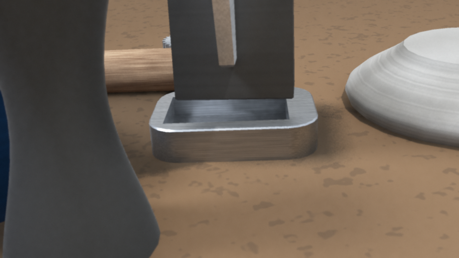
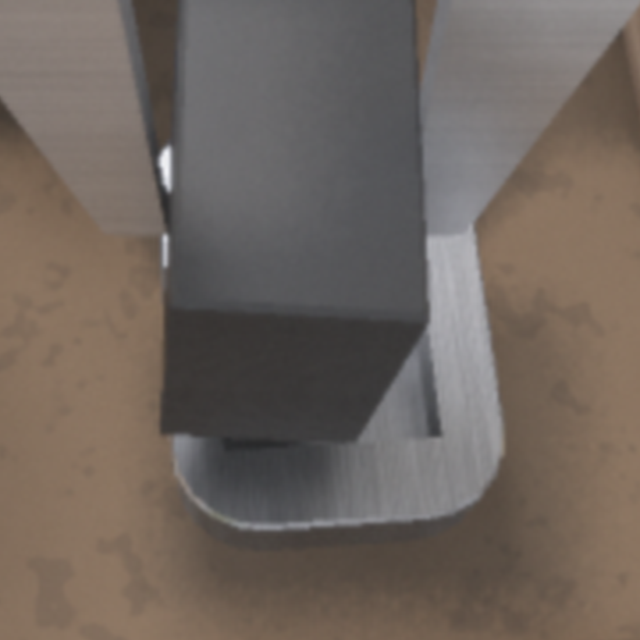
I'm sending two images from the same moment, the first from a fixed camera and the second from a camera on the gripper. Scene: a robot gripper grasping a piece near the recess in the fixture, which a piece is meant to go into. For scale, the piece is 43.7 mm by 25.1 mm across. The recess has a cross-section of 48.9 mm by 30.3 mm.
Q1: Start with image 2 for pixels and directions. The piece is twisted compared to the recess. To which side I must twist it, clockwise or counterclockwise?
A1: Counterclockwise
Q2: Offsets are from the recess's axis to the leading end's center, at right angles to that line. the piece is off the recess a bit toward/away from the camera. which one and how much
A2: toward, 6.3 mm
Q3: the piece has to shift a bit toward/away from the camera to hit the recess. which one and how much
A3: away, 6.3 mm
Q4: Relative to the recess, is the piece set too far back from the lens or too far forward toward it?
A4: Too far forward toward the lens, 6.3 mm.
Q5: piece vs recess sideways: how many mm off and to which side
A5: 8.1 mm, left
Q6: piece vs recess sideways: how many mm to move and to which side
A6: 8.1 mm, right
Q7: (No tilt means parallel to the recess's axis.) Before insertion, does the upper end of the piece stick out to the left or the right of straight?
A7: right
